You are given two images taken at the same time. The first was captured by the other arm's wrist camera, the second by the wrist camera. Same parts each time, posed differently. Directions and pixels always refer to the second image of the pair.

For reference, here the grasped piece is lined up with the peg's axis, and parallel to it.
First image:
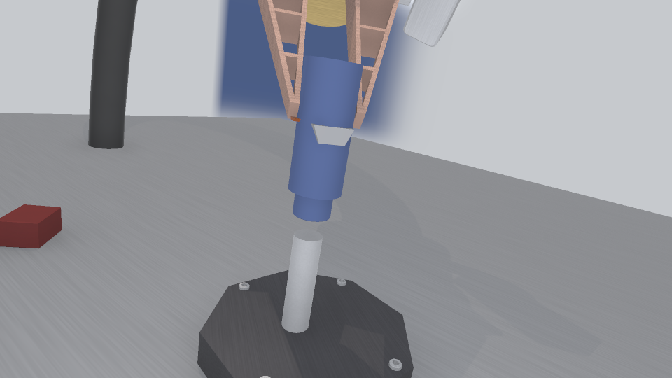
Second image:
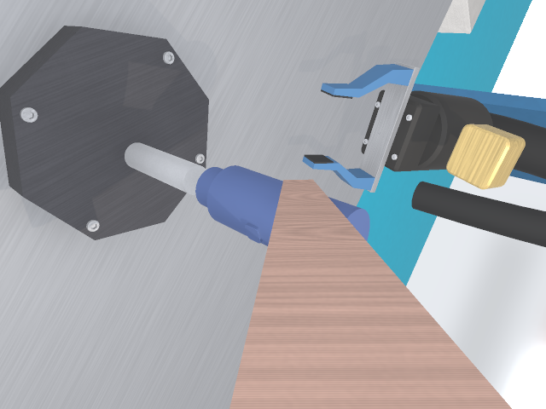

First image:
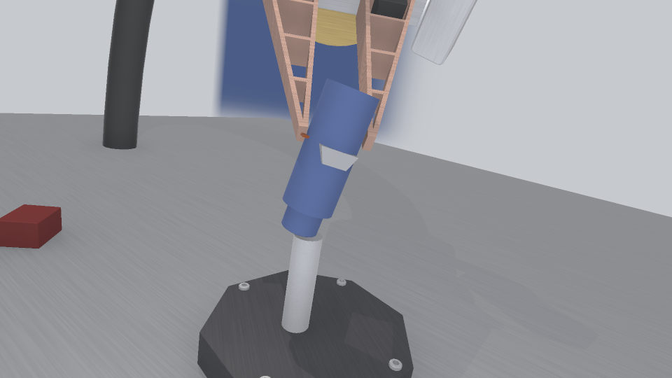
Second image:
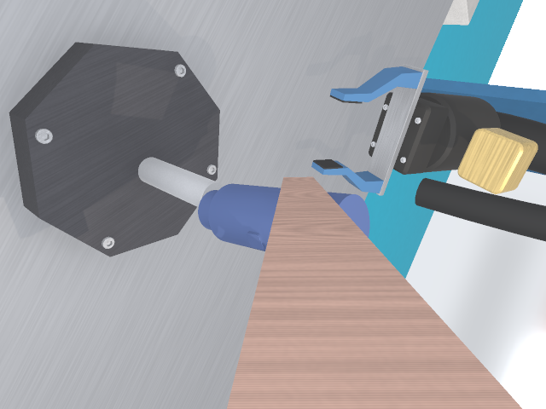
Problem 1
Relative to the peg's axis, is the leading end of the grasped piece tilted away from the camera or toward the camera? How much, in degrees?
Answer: 7.8° away
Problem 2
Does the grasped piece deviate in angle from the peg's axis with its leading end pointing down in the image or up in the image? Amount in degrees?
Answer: 9.8° down
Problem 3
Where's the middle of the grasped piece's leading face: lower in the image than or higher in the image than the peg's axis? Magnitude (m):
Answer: 0.0052 m lower
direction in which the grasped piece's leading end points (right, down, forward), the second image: [-0.74, -0.10, 0.66]

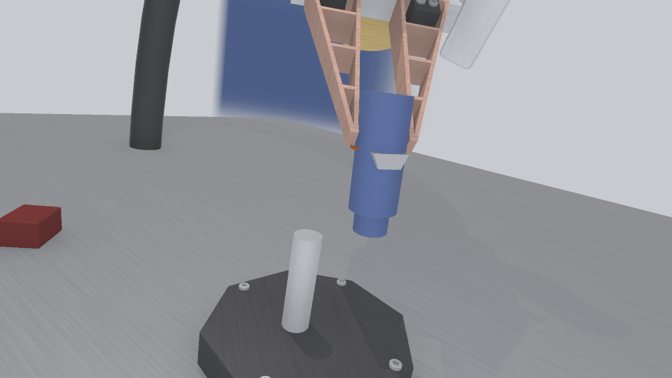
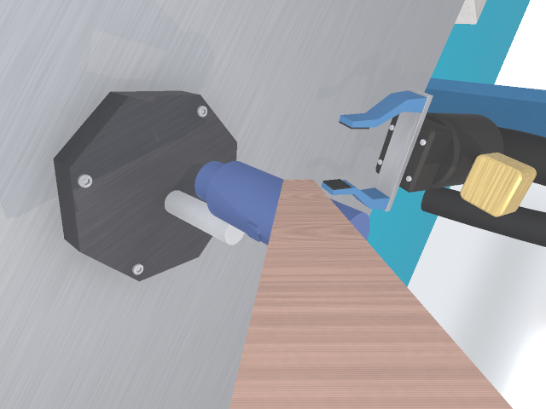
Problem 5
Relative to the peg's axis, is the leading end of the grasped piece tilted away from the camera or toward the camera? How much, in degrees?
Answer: 2.4° toward
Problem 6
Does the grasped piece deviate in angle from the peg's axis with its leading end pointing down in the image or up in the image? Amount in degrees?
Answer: 2.5° up
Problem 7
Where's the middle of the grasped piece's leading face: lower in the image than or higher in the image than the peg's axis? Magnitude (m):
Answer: 0.0169 m higher
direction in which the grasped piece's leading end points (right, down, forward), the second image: [-0.75, -0.35, 0.56]

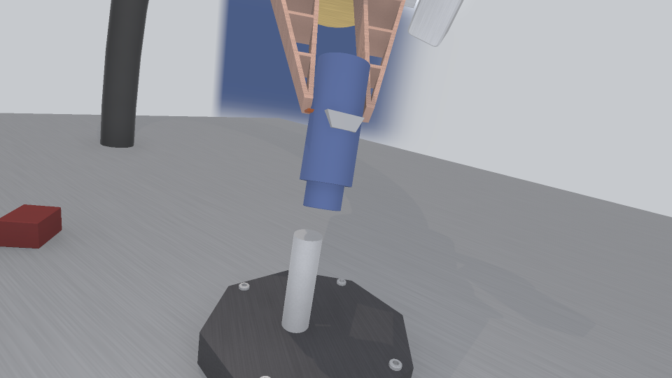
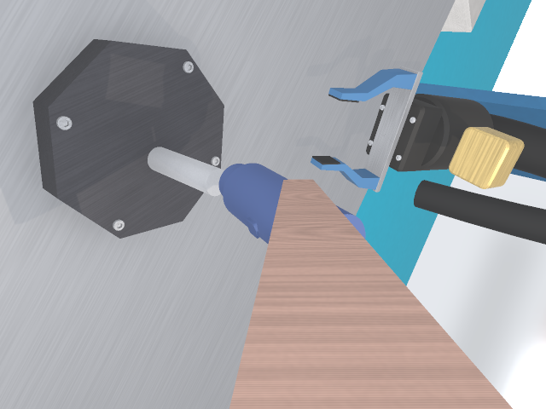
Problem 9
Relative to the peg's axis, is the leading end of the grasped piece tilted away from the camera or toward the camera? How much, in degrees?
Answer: 14.9° away
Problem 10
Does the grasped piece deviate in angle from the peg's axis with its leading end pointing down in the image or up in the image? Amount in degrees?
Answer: 7.5° up
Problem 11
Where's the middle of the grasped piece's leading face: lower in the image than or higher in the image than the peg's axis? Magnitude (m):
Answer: 0.0035 m higher
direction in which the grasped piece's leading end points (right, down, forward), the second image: [-0.53, -0.36, 0.77]

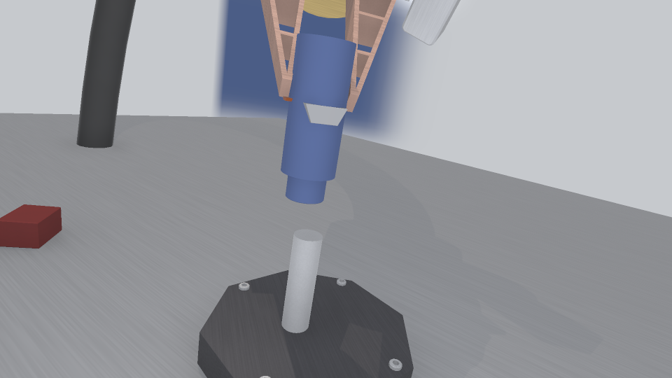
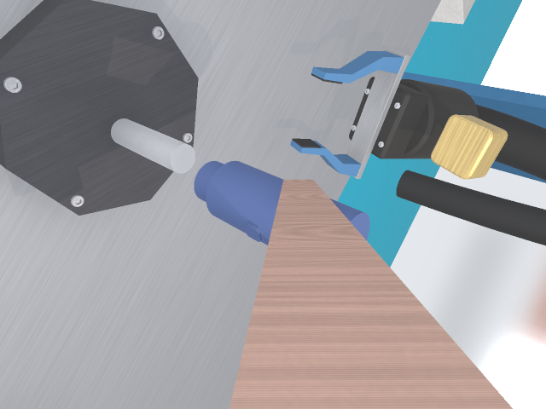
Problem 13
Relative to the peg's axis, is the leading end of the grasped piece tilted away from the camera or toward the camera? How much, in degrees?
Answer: 0.0°
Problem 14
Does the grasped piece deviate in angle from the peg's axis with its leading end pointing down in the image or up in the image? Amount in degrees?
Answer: 0.0°
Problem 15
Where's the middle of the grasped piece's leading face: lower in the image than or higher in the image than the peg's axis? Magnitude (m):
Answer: 0.0038 m lower
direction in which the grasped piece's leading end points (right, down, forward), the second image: [-0.76, -0.35, 0.55]

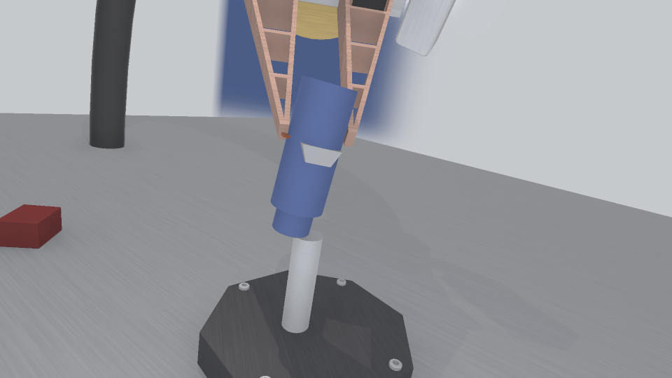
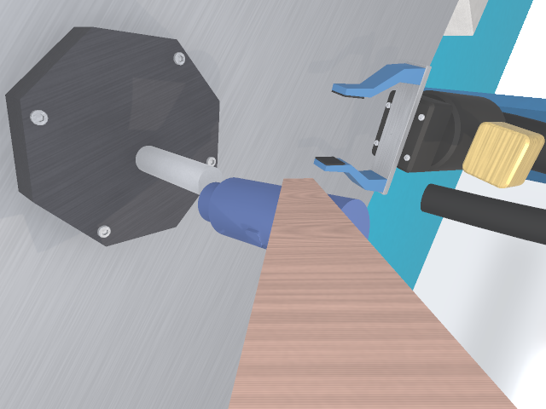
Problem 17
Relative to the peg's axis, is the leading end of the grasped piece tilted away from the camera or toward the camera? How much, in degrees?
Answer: 4.2° away
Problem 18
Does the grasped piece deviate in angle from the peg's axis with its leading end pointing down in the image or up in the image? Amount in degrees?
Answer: 5.6° down
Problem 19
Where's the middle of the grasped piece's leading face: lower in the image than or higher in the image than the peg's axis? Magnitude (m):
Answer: 0.0076 m lower
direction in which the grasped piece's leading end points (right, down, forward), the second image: [-0.74, -0.17, 0.65]
